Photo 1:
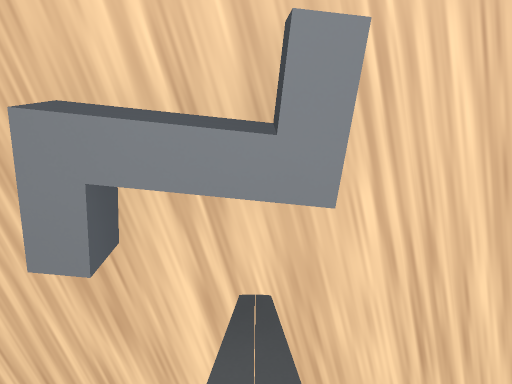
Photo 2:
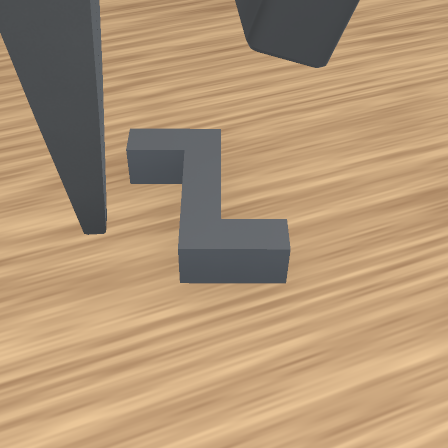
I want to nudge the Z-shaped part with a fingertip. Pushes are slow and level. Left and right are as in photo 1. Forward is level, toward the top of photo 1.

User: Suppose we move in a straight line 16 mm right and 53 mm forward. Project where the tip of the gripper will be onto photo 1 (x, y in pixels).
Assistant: [322, 115]

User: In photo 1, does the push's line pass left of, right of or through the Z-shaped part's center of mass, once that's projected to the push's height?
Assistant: Right of it

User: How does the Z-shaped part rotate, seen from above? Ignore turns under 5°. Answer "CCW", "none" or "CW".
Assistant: CCW

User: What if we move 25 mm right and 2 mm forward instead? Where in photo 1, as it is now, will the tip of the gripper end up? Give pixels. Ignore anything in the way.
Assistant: [342, 298]

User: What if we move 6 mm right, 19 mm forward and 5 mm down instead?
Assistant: [277, 236]
